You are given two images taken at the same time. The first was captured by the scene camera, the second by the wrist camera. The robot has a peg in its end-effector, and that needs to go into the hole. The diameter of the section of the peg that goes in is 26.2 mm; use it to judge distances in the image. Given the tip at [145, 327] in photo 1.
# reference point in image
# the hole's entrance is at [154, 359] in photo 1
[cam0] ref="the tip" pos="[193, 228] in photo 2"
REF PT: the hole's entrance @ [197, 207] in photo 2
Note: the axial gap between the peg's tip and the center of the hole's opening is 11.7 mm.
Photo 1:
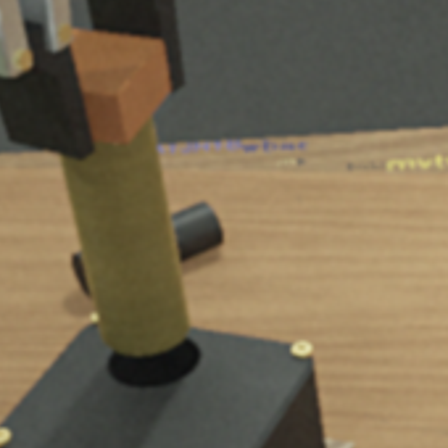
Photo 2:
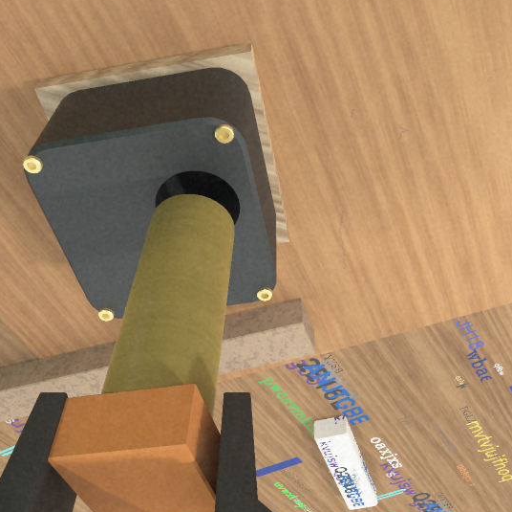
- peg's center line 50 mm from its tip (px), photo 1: [114, 178]
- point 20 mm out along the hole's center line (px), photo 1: [141, 303]
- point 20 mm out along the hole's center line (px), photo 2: [191, 245]
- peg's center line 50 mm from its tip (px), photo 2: [167, 354]
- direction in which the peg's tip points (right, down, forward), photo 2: [0.03, -0.65, 0.76]
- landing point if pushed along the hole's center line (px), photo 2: [196, 206]
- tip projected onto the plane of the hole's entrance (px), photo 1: [152, 360]
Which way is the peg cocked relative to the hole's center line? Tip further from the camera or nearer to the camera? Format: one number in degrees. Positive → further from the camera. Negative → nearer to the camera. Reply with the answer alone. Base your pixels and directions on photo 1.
3
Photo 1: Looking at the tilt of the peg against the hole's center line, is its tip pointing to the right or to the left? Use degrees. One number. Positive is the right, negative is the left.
-1
